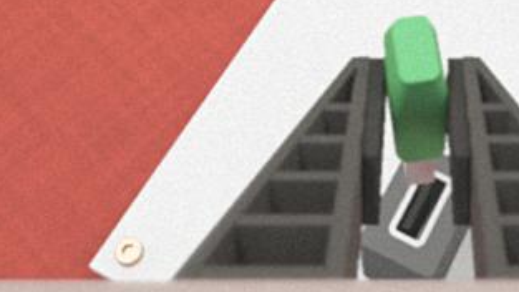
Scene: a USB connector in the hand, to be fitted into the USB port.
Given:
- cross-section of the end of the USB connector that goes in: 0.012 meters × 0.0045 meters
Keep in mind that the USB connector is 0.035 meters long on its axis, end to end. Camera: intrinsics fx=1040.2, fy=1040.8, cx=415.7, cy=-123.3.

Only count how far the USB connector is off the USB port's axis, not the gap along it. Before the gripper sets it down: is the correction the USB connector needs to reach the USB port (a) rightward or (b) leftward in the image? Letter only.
a
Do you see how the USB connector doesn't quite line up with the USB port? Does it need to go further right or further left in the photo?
It needs to go further right.
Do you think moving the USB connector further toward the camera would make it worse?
Yes
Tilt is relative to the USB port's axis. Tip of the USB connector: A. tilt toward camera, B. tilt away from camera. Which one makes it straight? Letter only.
A
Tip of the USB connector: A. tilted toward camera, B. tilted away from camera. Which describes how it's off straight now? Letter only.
B
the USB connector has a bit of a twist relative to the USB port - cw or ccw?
ccw
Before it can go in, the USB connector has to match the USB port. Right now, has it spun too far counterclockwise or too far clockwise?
counterclockwise
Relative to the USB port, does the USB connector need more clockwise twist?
Yes.
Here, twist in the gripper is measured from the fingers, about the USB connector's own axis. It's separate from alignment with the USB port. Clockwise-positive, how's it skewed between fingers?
-9°
